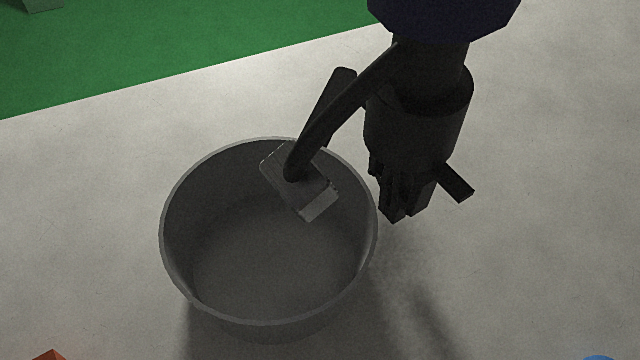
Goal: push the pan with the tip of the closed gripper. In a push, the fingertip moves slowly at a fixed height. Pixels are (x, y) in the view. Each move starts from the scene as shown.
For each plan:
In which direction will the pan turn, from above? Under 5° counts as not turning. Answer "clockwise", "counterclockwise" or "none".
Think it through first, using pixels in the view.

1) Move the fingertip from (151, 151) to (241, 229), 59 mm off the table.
Center of mass: (275, 242)
Looking along the push, its line passes 21 mm right of the center of mass.
Pushing on the right turns it counterclockwise.
Answer: counterclockwise

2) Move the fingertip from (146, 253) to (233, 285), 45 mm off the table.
Center of mass: (275, 242)
Looking along the push, its line passes 53 mm right of the center of mass.
Pushing on the right turns it counterclockwise.
Answer: counterclockwise
